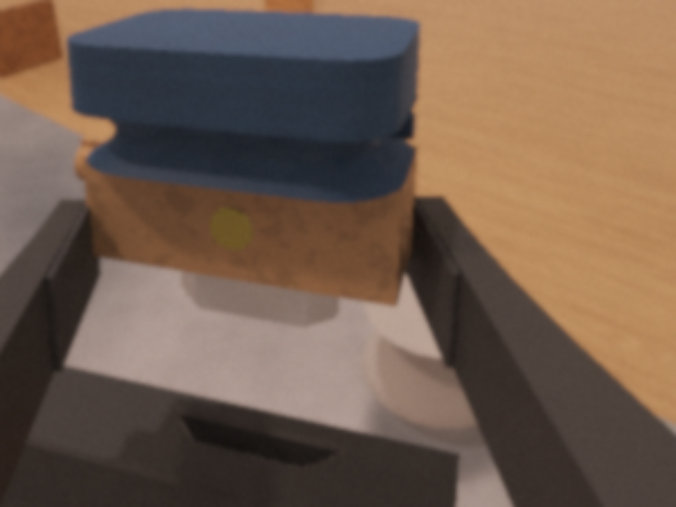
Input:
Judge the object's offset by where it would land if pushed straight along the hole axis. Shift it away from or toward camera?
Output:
Toward

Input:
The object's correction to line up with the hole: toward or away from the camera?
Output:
Toward

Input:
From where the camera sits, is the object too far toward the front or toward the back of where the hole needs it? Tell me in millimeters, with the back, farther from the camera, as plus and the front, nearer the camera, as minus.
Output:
+3.7 mm

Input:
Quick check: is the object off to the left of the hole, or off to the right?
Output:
It's off to the right.

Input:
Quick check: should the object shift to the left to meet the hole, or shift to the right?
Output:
It should shift to the left.

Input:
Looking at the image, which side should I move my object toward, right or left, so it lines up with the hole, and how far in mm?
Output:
Left, 1.4 mm

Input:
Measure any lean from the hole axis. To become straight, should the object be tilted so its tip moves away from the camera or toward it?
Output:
It should be tilted so its tip moves away from the camera.

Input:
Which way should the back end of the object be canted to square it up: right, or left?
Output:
It should be canted left.

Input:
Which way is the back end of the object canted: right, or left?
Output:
It's canted right.

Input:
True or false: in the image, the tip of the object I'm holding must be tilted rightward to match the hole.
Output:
True
